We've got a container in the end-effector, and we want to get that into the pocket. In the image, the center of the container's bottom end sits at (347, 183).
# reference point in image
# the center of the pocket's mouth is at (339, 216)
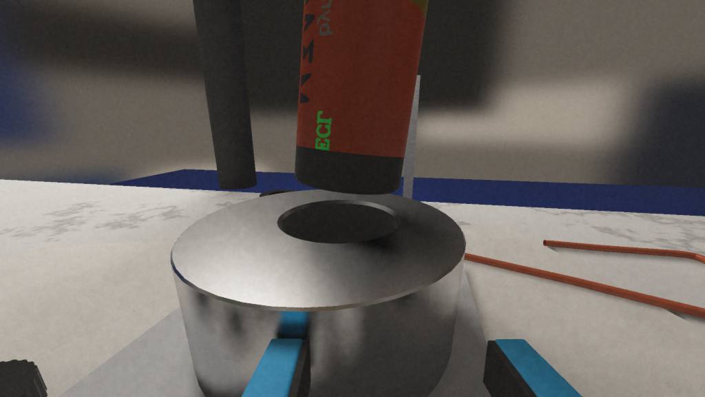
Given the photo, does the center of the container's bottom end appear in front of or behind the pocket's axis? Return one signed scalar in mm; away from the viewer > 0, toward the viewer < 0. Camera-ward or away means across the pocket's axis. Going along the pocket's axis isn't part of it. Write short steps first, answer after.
Bottom at (347, 183), pocket at (339, 216)
Gap along the axis ≈ 18.1 mm
Pushed straight in, it lands at (347, 214)
Its miss has a component of 2.5 px away from the viewer
Scale that way ≈ 0.6 px/mm
Offset = 2.5 / 0.6 = 4.2 mm
=> 4.2
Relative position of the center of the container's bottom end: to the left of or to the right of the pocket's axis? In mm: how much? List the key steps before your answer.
Bottom at (347, 183), pocket at (339, 216)
Gap along the axis ≈ 18.1 mm
Pushed straight in, it lands at (347, 214)
Its miss has a component of 7.7 px to the right
Scale that way ≈ 1.77 px/mm
Offset = 7.7 / 1.77 = 4.4 mm
=> right, 4.4 mm
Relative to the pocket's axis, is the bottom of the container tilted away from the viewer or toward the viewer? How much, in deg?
toward, 3°
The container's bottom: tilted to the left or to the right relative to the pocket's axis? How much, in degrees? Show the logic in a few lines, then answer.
Bottom at (347, 183)
50 mm back along its center line: (357, 86)
If it were straight, that would be at (346, 85)
The difference has a component of 10.8 px to the right
At about 1.98 px/mm, that's 10.8 / 1.98 = 5.5 mm
Its rear end leans asin(5.5 / 50) = 6° that way, so its bottom points to the left
=> left, 6°
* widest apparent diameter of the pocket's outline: 115 px
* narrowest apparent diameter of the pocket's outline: 41 px
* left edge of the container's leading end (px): (298, 178)
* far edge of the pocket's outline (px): (340, 200)
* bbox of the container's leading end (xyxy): [298, 174, 395, 194]
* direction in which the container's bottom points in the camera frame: [-0.11, 0.97, 0.23]
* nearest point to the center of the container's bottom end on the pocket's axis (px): (339, 185)
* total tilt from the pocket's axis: 7°
